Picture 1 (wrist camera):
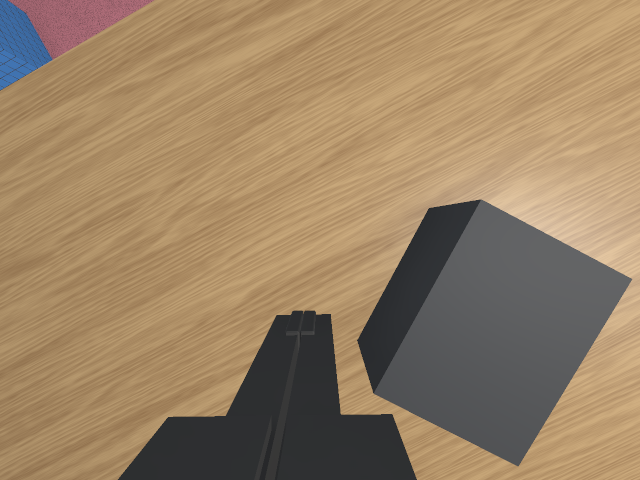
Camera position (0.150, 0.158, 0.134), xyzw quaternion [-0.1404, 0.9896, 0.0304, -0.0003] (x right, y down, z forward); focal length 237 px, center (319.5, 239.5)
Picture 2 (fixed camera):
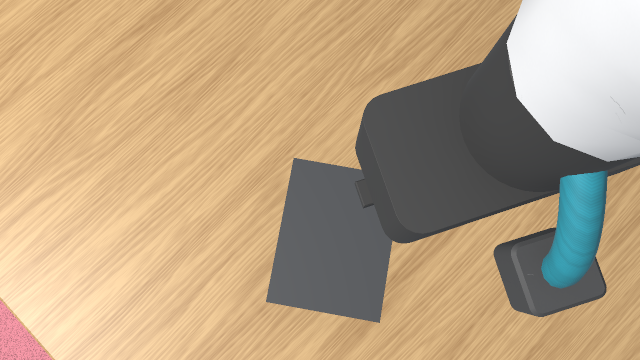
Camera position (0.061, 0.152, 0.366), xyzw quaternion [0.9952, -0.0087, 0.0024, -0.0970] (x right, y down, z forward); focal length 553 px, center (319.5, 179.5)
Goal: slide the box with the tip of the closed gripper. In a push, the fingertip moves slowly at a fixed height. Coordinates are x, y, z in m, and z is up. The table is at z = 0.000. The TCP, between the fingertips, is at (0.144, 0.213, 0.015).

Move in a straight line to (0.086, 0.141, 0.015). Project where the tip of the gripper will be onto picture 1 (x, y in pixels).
(454, 227)

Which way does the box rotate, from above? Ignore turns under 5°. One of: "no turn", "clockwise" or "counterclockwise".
clockwise

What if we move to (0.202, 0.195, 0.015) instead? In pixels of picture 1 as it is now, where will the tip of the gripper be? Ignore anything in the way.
(203, 266)

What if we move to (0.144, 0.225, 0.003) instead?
(300, 341)
